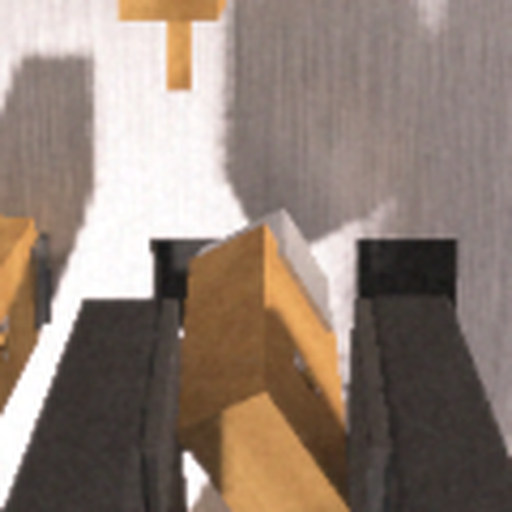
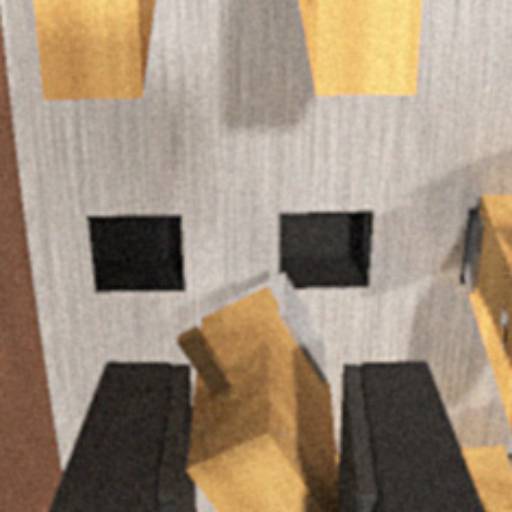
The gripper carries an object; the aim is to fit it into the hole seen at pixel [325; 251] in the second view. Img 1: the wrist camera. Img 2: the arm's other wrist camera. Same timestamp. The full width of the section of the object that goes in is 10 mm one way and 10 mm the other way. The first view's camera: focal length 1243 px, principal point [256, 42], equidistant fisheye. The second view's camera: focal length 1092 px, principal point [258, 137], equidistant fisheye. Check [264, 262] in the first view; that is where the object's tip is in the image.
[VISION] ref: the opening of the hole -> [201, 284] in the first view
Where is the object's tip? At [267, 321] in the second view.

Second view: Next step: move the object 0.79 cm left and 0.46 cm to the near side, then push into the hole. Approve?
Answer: No. That move goes the wrong way. Swing the object's back end 9° to the far side, pivoting on its tip. Roll it 29° clockwise, as seen from its back end. Move the object 0.79 cm right and 0.46 cm to the near side. Then slide it straight in.
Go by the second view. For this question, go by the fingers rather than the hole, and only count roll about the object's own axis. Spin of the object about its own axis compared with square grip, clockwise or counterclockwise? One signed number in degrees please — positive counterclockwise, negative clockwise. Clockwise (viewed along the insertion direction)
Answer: +29
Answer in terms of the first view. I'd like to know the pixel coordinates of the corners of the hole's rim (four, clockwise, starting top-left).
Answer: [149, 235], [252, 237], [252, 331], [152, 328]
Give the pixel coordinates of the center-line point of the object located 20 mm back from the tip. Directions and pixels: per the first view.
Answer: [264, 370]
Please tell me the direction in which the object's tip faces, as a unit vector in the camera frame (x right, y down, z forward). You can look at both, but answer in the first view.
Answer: [0.01, -0.34, 0.94]
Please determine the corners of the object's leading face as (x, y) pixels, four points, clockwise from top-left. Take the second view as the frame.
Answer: [212, 307], [283, 273], [320, 334], [252, 367]
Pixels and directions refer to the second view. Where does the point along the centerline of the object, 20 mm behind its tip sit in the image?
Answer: [267, 415]
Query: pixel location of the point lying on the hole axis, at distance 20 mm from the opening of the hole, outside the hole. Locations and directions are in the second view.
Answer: [341, 355]
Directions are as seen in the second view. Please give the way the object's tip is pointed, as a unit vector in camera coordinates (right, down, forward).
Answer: [0.01, -0.34, 0.94]
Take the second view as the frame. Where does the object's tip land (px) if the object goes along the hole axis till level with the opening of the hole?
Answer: [265, 288]
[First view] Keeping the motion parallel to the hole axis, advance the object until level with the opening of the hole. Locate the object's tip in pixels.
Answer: [267, 240]
